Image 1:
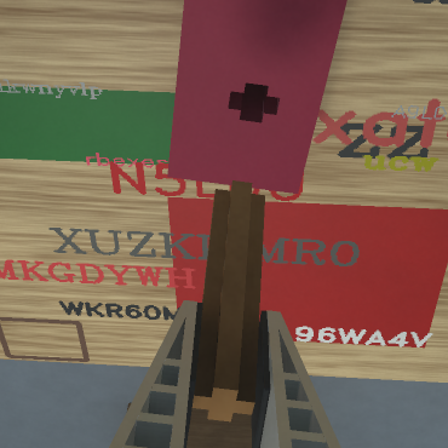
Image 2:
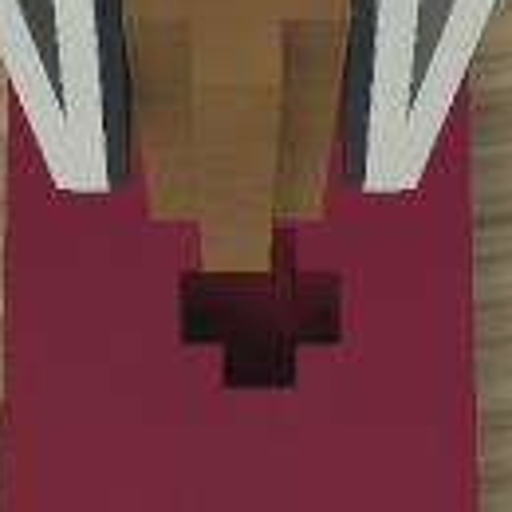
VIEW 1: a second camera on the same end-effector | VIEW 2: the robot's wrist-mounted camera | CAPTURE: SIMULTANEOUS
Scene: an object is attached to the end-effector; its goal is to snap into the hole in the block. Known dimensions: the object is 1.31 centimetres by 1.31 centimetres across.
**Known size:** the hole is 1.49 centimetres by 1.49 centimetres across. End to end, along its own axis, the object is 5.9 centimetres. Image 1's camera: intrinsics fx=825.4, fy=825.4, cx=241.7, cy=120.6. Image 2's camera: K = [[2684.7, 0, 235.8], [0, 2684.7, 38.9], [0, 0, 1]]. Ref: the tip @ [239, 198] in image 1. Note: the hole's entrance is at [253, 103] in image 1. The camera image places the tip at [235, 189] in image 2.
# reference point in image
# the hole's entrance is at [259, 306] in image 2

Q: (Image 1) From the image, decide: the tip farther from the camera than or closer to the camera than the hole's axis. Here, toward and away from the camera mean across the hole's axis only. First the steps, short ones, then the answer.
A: Tip at [239, 198], hole at [253, 103]
Gap along the axis ≈ 41.4 mm
Pushed straight in, it lands at [247, 96]
Its miss has a component of 6.0 px closer to the camera
Scale that way ≈ 2.53 px/mm
Offset = 6.0 / 2.53 = 2.4 mm
Answer: closer
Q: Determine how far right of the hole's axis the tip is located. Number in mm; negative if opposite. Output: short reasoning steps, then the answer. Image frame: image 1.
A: Tip at [239, 198], hole at [253, 103]
Gap along the axis ≈ 41.4 mm
Pushed straight in, it lands at [247, 96]
Its miss has a component of 6.7 px left
Scale that way ≈ 3.33 px/mm
Offset = 6.7 / 3.33 = 2.0 mm
Answer: -2.0
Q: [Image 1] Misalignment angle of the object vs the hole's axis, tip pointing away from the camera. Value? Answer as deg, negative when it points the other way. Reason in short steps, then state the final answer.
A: Tip at [239, 198]
50 mm back along its center line: [225, 368]
If it were straight, that would be at [225, 368]
The difference has a component of 0.3 px farther from the camera
At about 2.49 px/mm, that's 0.3 / 2.49 = 0.1 mm
Its rear end leans asin(0.1 / 50) = 0° that way
Answer: 0
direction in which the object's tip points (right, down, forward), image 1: [0.06, -0.67, 0.74]
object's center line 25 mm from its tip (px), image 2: [236, 113]
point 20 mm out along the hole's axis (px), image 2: [261, 267]
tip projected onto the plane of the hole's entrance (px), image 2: [235, 283]
